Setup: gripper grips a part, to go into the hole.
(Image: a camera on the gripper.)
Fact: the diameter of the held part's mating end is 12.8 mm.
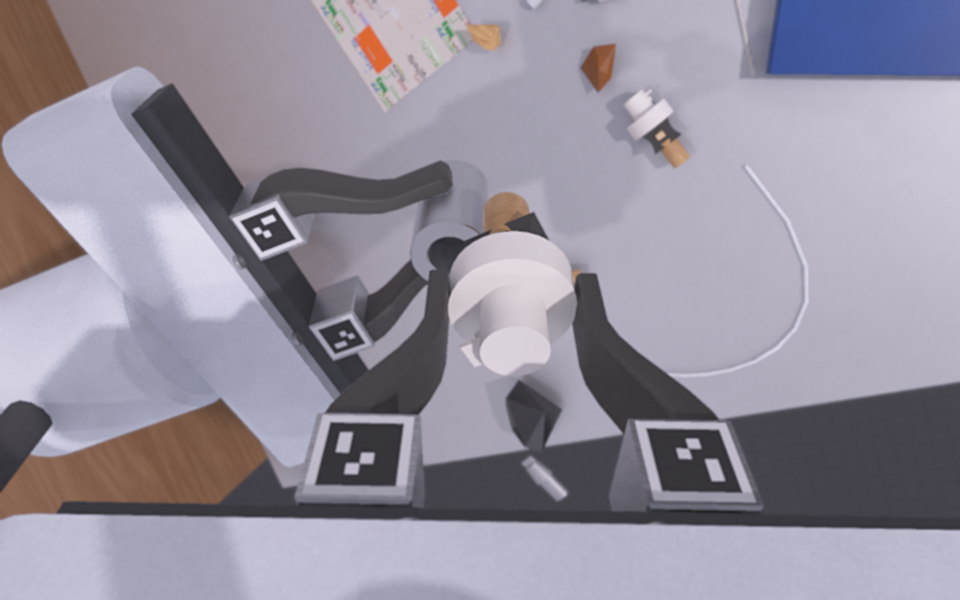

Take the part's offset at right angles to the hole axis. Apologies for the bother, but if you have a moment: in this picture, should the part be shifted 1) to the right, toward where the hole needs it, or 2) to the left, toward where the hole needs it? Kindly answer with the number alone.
2
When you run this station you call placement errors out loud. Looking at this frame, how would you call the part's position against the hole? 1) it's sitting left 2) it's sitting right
2
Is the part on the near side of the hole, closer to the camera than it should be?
Yes
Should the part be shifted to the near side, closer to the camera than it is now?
No
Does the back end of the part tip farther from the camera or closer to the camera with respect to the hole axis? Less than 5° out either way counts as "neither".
neither
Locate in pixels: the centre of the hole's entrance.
(450, 256)
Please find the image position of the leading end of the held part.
(506, 210)
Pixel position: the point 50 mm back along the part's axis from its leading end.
(514, 338)
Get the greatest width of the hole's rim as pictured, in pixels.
44 px
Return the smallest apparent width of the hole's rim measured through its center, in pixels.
36 px
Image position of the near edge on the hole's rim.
(449, 237)
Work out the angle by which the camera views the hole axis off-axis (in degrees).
35°
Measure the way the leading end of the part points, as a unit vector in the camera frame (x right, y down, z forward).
[-0.01, -0.66, 0.75]
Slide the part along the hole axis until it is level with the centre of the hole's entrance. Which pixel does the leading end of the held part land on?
(505, 209)
